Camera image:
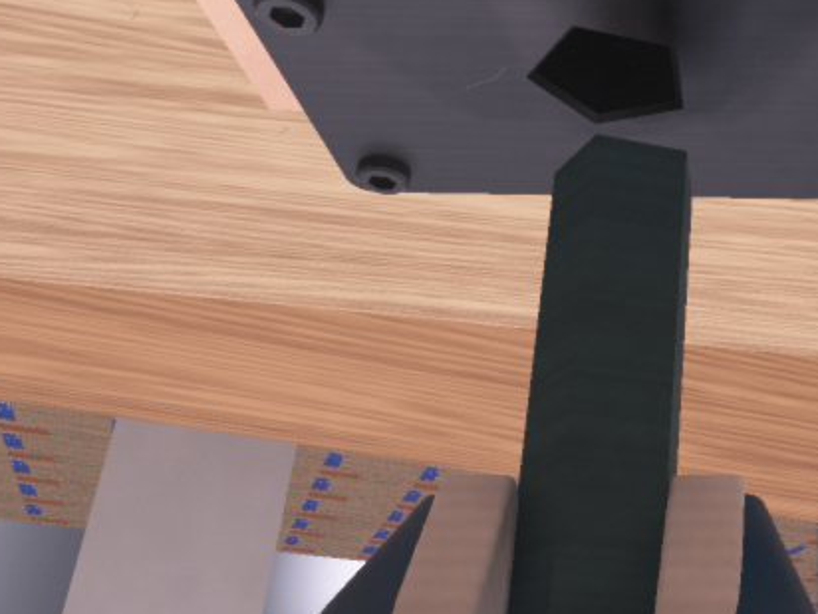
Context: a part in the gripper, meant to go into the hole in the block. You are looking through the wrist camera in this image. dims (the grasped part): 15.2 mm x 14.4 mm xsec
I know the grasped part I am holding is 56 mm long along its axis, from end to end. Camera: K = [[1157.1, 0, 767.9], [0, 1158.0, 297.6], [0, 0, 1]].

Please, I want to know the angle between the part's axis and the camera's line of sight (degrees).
59
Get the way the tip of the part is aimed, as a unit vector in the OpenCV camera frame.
[0.02, -0.90, 0.43]
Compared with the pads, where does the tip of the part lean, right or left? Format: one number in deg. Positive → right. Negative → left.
1
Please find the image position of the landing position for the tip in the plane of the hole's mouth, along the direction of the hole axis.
(635, 101)
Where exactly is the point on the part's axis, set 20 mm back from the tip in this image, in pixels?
(614, 346)
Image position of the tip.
(629, 174)
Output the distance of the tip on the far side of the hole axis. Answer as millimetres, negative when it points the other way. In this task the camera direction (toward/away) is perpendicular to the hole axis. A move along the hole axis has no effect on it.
3.8
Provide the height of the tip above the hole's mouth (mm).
9.3
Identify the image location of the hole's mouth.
(611, 78)
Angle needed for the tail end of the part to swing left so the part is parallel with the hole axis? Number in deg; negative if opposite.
0
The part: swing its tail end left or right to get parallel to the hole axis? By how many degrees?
0 degrees
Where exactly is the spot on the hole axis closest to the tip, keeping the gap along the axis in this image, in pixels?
(603, 152)
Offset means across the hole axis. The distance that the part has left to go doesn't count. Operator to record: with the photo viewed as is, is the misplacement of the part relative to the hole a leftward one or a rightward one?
Rightward
